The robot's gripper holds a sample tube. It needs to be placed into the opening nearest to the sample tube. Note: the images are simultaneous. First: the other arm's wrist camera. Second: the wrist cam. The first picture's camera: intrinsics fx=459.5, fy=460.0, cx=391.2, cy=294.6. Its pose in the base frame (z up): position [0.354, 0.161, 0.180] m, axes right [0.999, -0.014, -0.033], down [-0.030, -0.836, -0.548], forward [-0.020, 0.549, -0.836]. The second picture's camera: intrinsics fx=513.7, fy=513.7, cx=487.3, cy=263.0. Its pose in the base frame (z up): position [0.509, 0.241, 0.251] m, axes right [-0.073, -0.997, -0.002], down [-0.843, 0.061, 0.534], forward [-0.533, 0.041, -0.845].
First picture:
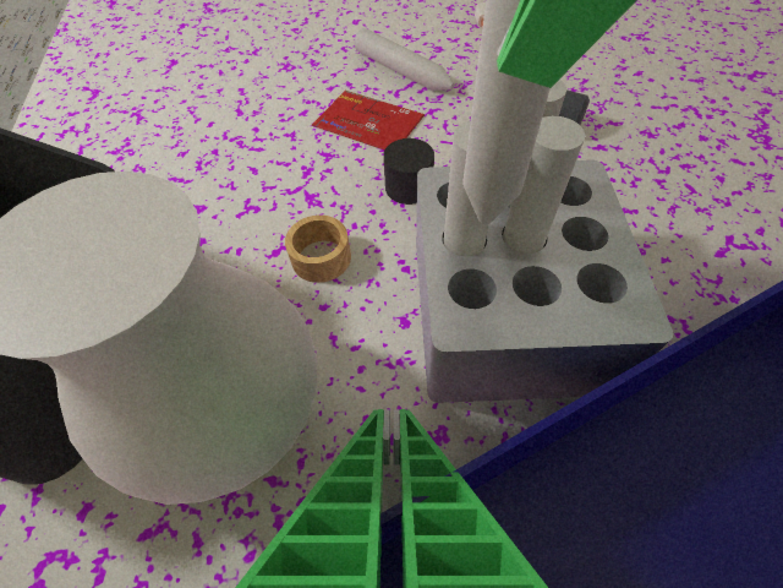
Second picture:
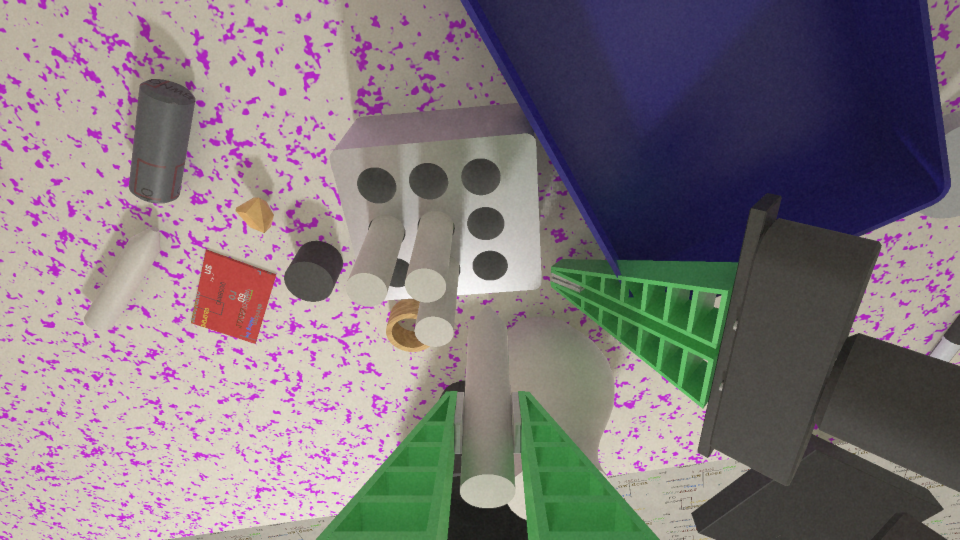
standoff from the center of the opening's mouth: 0.0339 m
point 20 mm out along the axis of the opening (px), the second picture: [490, 290]
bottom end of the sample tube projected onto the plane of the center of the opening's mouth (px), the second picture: [487, 265]
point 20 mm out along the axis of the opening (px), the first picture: [479, 252]
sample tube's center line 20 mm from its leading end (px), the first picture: [496, 165]
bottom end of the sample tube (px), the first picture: [485, 219]
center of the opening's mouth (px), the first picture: [472, 288]
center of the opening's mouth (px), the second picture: [490, 265]
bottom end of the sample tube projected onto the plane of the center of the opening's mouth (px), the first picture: [472, 285]

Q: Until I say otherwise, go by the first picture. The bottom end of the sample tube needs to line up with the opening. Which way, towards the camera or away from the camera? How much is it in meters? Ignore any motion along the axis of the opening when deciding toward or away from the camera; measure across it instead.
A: 0.0010 m towards
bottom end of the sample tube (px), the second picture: [487, 309]
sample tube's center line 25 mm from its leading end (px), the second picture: [487, 350]

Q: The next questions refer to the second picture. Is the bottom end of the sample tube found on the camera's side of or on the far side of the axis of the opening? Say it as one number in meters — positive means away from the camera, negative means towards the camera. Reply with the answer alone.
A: 0.0000

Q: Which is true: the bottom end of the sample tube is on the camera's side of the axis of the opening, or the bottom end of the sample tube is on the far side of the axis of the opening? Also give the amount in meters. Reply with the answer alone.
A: 0.0000 m
